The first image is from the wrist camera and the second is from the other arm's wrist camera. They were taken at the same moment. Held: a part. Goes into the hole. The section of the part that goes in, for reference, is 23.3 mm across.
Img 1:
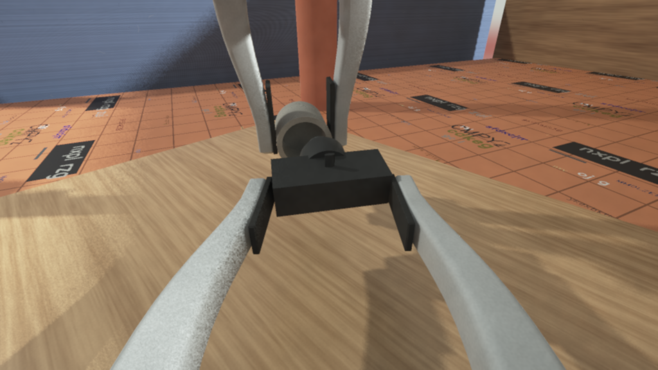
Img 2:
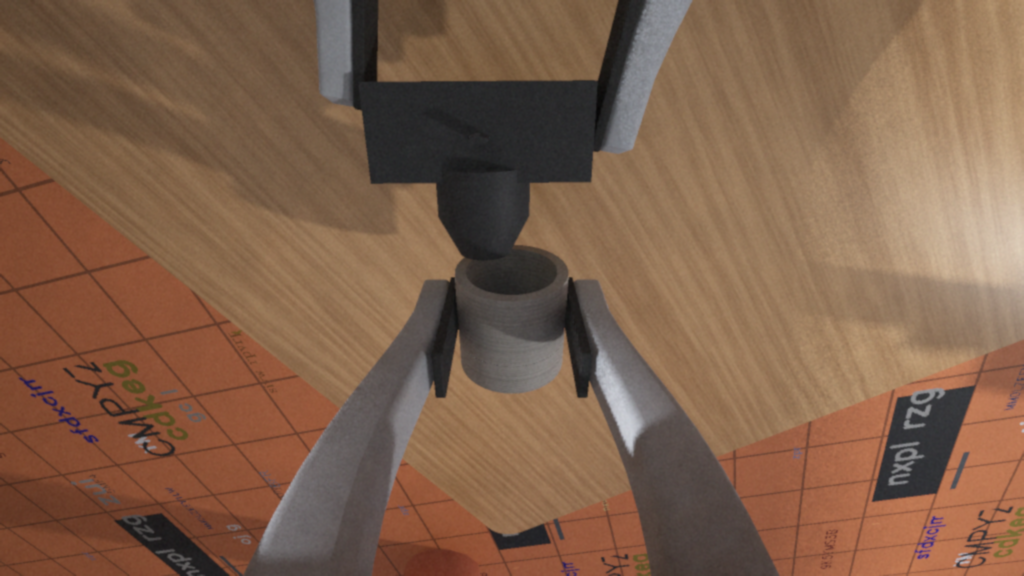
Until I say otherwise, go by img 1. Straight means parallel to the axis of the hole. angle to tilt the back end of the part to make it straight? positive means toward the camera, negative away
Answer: +8°
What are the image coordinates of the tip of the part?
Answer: (319, 146)
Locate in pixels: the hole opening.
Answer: (305, 143)
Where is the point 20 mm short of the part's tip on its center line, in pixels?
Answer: (325, 168)
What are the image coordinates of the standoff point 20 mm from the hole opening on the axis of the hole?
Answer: (309, 159)
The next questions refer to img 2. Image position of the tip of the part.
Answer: (485, 251)
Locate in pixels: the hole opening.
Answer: (511, 270)
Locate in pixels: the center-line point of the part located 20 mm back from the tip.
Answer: (482, 175)
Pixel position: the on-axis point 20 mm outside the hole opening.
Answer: (511, 200)
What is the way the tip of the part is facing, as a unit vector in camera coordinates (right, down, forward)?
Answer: [0.01, 0.92, 0.40]
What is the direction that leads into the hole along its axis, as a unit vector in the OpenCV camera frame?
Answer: [0.00, 0.85, 0.53]
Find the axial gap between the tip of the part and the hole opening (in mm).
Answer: 6
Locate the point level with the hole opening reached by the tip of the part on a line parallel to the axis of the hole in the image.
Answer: (485, 270)
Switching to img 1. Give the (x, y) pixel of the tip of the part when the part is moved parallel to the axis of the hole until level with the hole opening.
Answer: (317, 142)
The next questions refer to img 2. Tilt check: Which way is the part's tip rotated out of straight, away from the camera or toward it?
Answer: The tip is rotated 8° toward the camera.
